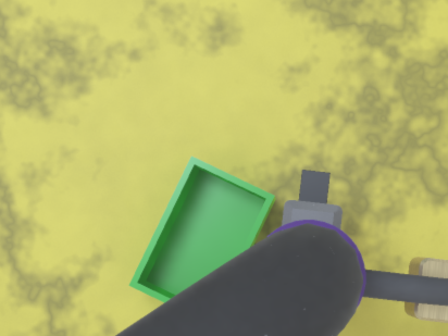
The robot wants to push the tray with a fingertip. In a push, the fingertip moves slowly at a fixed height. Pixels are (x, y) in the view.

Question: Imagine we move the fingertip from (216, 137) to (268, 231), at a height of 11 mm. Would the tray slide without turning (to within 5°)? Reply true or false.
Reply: false
